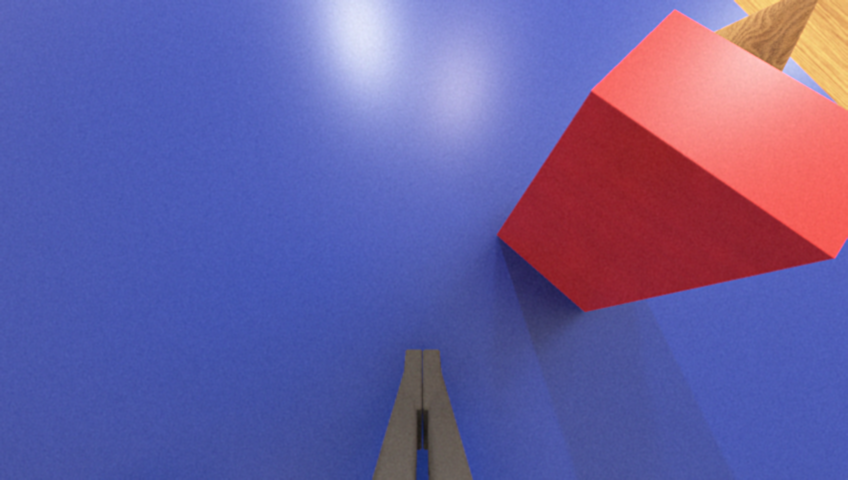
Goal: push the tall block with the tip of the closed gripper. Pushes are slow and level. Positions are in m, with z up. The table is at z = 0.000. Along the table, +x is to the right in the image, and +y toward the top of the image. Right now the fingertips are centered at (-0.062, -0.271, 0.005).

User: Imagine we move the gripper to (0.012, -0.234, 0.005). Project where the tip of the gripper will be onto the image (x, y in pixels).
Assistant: (615, 260)

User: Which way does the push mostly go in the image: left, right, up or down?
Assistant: right

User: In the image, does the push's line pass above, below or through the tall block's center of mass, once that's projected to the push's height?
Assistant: Below it

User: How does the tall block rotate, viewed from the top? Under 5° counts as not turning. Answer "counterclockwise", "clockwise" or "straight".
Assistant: counterclockwise
